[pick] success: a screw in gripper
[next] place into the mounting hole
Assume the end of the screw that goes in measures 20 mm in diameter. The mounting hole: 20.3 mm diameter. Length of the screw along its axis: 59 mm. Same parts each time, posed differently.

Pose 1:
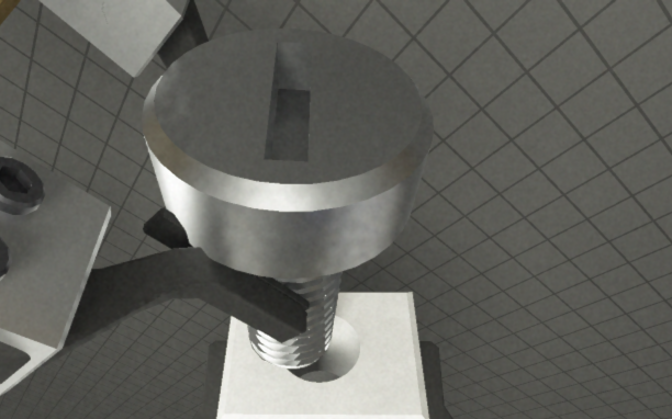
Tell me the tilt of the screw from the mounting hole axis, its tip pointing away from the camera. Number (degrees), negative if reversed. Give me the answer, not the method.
2
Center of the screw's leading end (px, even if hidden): [290, 333]
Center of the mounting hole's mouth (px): [319, 346]
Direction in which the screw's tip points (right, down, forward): [-0.06, 0.53, 0.84]

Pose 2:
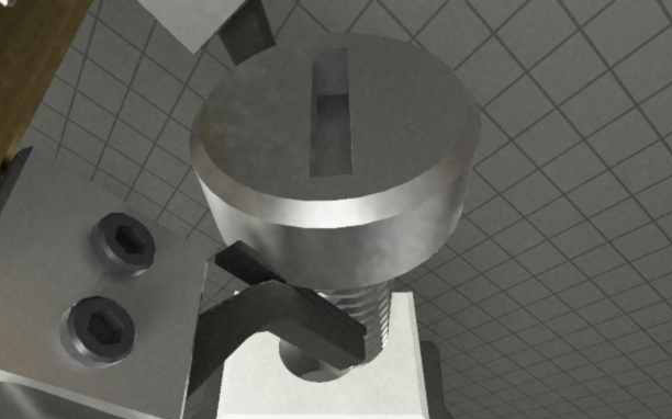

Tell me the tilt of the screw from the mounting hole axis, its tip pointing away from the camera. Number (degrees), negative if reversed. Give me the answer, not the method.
4
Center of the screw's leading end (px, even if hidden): [346, 333]
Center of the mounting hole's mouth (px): [319, 346]
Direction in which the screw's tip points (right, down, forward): [0.08, 0.51, 0.86]

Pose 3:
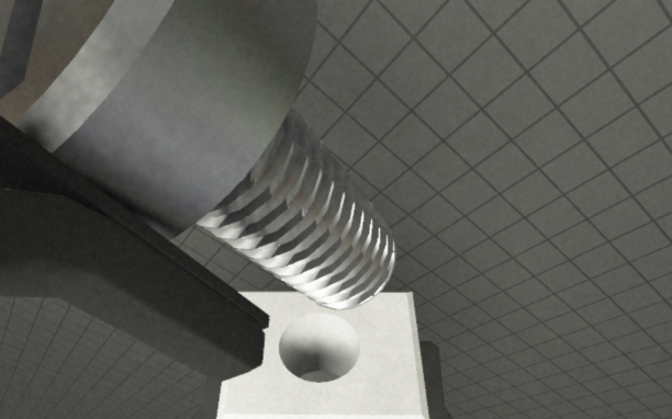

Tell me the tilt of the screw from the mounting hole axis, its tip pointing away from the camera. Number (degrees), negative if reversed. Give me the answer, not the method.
16
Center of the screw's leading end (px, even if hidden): [349, 262]
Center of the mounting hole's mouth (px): [319, 346]
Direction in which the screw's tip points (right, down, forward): [0.49, 0.28, 0.82]

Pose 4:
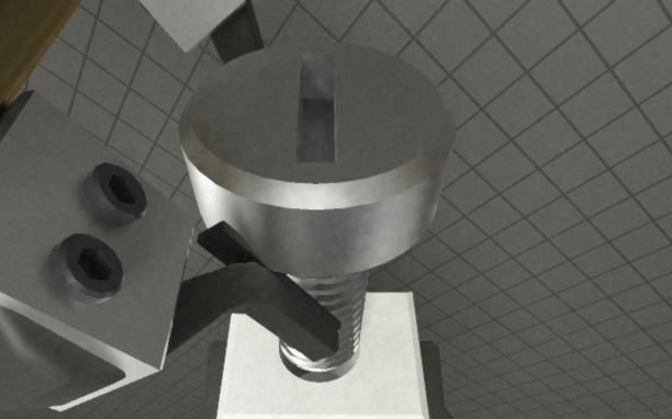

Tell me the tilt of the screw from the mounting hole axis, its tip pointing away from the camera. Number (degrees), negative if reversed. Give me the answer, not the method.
0
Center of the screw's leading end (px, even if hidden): [319, 337]
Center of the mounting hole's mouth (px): [319, 346]
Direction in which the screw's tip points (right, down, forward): [0.00, 0.56, 0.83]
